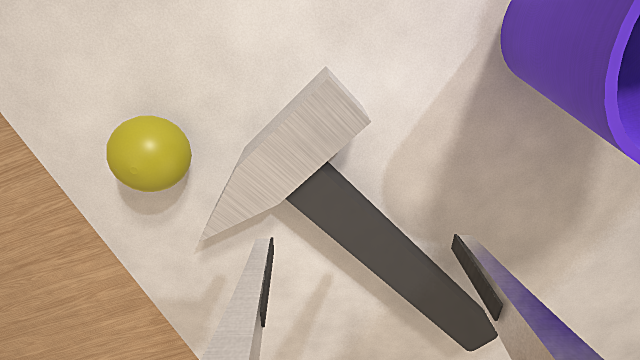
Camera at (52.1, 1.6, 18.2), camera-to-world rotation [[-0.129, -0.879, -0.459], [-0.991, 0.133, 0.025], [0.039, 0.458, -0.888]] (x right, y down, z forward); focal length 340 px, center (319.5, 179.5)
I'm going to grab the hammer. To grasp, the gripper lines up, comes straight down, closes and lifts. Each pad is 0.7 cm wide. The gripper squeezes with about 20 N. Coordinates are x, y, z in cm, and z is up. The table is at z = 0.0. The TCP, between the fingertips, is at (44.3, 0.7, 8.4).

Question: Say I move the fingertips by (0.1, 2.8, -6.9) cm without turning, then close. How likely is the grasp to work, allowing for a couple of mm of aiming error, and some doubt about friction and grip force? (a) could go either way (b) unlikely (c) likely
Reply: a

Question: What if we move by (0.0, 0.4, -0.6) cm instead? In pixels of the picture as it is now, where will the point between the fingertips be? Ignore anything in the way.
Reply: (350, 234)

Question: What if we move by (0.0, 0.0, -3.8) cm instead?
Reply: (351, 191)
